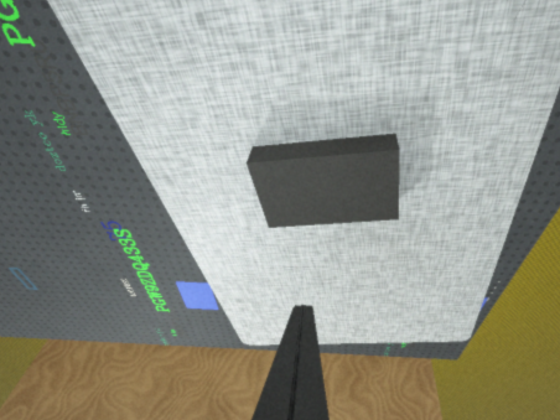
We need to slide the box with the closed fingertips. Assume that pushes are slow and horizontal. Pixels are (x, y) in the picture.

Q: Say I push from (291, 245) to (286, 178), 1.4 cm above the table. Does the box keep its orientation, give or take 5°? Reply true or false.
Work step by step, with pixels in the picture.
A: In the picture, it goes mostly up.
The center of mass is at (327, 184).
The push's line passes left of the center of mass.
Pushing up, left of the center of mass, turns it clockwise.
Answer: false
